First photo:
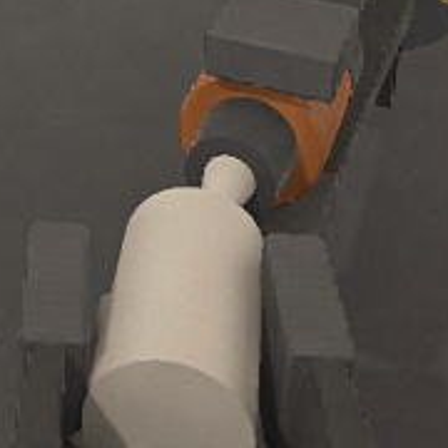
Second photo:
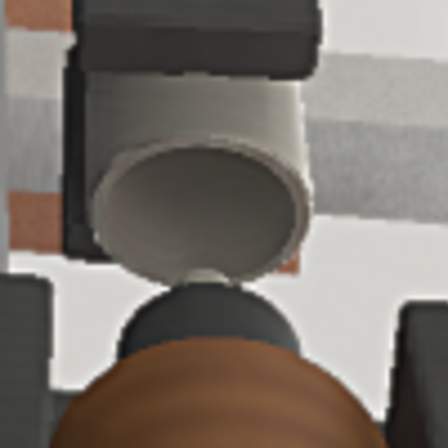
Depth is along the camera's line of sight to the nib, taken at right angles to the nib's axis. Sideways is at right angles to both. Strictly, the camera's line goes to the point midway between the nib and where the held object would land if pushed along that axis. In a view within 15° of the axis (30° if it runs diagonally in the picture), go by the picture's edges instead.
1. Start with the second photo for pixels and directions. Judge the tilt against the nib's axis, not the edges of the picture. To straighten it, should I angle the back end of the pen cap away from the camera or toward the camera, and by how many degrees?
Away from the camera, 12 degrees
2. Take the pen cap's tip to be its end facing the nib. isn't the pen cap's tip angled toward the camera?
no
